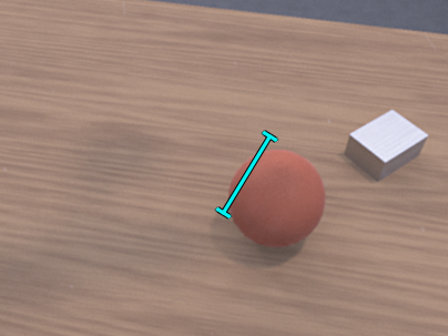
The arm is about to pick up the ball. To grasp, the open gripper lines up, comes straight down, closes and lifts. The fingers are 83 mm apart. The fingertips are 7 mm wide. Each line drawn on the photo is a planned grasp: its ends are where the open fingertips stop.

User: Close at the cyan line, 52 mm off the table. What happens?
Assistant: It slips out as the fingers close.
